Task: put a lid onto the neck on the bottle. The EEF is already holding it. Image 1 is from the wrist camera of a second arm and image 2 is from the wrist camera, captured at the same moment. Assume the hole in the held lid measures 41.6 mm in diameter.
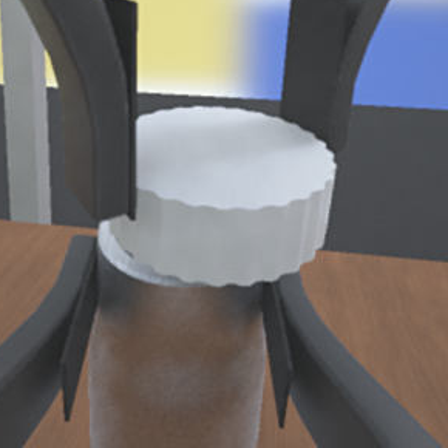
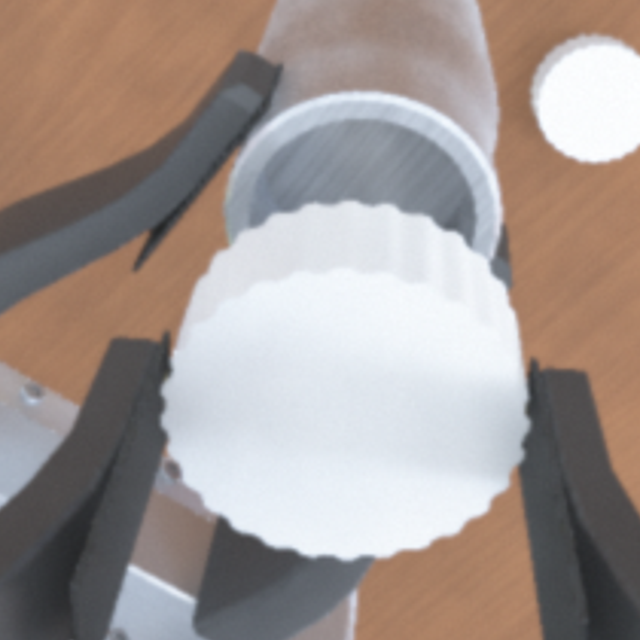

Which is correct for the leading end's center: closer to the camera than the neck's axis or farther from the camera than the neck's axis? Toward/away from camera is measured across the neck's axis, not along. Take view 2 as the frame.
farther

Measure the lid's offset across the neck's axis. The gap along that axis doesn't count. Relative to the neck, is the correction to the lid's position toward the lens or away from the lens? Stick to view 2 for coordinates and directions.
Toward the lens

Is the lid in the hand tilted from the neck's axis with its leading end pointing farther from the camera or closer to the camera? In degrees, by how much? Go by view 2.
closer, 1°
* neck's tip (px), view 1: (183,226)
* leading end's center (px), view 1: (215,210)
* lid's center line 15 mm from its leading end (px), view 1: (220,147)
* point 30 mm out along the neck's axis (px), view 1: (188,111)
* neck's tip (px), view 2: (362,221)
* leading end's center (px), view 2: (351,344)
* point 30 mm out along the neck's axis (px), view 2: (352,355)
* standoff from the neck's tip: 11.5 mm
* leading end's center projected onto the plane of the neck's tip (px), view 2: (355,295)
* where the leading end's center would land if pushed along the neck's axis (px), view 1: (212,255)
